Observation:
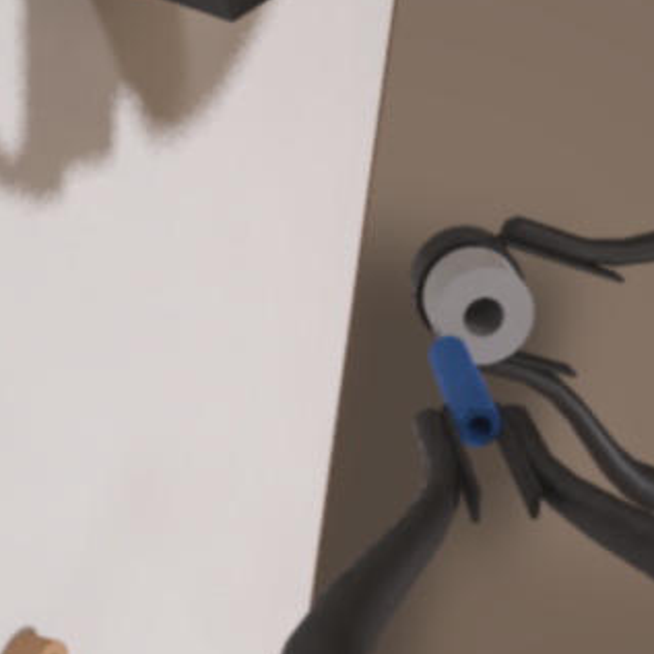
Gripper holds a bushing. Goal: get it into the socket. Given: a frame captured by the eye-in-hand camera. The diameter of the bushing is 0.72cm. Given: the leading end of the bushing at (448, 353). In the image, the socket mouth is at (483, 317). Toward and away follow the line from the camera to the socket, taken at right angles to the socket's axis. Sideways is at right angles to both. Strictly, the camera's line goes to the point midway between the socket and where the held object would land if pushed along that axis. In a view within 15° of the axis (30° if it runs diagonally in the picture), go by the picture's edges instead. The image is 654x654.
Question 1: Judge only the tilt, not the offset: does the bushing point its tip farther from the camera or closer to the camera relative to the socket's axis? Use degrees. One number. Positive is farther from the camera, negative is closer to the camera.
0

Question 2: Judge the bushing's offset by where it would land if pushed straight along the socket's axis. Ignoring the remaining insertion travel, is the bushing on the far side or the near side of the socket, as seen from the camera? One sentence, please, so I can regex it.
It is on the far side.

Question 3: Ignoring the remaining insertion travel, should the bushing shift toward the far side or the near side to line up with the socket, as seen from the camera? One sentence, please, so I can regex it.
It should shift toward the near side.

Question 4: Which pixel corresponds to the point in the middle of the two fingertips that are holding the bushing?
(469, 415)

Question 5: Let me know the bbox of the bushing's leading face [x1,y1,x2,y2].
[428, 335, 467, 371]

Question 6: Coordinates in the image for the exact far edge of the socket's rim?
(492, 334)

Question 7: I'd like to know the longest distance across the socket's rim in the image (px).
42

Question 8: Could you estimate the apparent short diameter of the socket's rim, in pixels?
38

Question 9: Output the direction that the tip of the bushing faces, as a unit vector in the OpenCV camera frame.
[-0.09, -0.48, 0.87]

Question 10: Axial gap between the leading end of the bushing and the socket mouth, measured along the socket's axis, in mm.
2.0 mm

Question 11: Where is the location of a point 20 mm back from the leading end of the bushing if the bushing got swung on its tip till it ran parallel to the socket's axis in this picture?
(467, 398)

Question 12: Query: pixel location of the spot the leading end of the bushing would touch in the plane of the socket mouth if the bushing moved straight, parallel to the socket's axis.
(446, 349)
